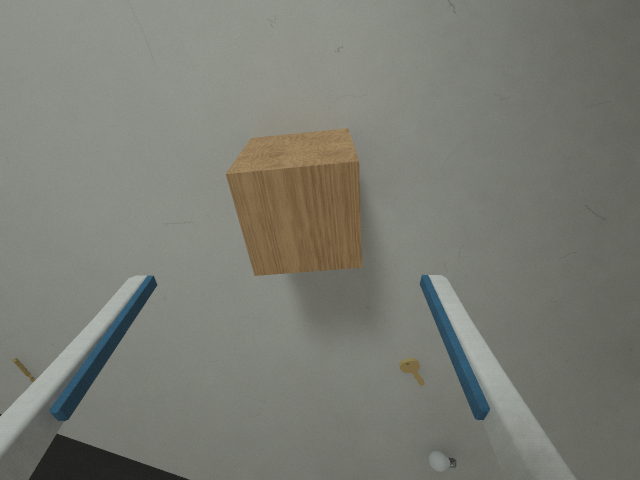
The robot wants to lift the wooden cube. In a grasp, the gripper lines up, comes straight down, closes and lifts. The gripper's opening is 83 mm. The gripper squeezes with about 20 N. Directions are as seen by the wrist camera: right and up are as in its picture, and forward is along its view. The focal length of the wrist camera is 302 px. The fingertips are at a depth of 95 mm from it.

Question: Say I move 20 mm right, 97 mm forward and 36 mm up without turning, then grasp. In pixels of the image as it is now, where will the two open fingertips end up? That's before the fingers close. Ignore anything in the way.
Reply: (270, 202) and (401, 202)

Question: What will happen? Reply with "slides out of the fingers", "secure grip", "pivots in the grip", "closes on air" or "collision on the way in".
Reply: collision on the way in
